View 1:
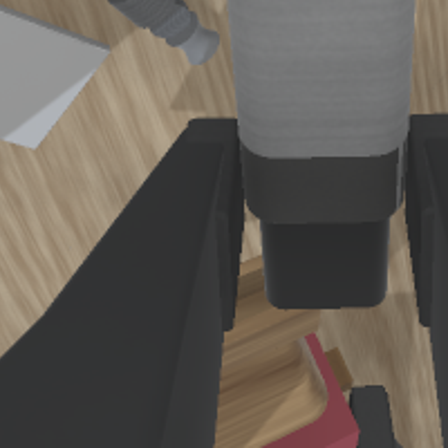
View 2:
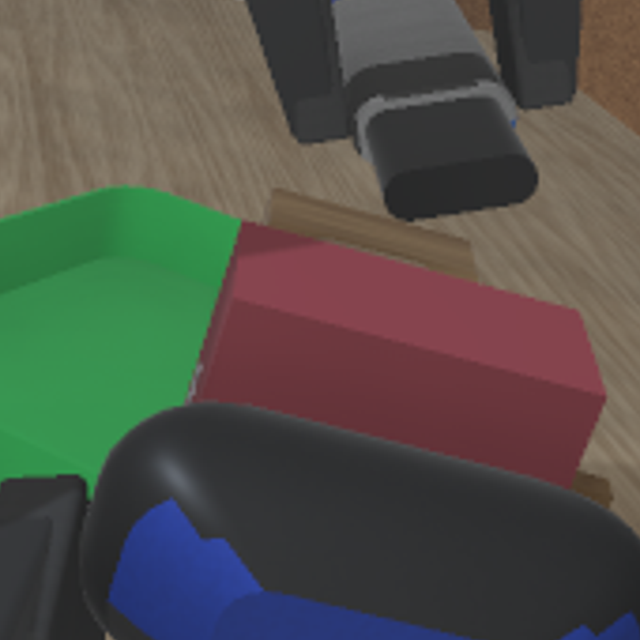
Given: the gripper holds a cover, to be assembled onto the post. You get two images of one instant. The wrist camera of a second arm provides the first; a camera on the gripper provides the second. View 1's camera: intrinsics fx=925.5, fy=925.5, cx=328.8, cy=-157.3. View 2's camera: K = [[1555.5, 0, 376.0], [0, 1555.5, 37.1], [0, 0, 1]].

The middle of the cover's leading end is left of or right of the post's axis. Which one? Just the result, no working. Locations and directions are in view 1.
left
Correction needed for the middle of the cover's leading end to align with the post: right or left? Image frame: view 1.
right
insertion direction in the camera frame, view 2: [-0.10, -0.27, 0.96]
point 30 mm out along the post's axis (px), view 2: (507,296)
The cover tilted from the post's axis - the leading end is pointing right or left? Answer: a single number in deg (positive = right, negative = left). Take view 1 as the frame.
4
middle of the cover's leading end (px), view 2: (358,257)
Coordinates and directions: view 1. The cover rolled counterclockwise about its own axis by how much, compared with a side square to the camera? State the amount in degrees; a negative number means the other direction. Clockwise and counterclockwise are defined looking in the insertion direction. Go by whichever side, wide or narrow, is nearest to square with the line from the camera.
-23
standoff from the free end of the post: 7.5 mm
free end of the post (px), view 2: (461,188)
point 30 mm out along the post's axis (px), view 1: (327,390)
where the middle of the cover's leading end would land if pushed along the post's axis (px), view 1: (239,270)
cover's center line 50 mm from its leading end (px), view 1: (238,439)
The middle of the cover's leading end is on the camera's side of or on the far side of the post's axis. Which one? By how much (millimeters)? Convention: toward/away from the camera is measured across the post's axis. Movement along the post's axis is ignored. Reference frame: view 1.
far side, 4.5 mm
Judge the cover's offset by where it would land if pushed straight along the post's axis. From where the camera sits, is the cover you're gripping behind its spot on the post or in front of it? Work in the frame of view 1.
Behind
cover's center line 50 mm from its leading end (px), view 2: (372,523)
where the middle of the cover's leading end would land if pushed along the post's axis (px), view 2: (353,231)
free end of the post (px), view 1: (326,288)
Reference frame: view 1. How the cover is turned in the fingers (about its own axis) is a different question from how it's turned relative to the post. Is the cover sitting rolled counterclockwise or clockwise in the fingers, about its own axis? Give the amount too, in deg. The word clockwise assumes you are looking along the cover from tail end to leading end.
clockwise, 20 degrees
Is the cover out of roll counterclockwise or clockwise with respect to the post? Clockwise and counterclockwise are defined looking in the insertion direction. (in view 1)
clockwise
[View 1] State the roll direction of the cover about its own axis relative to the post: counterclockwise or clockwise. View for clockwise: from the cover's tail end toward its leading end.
clockwise
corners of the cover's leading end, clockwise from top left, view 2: (272,185), (474,240), (442,327), (244,274)
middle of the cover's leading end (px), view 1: (242,297)
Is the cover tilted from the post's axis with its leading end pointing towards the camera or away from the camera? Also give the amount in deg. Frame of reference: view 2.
towards, 1 degree
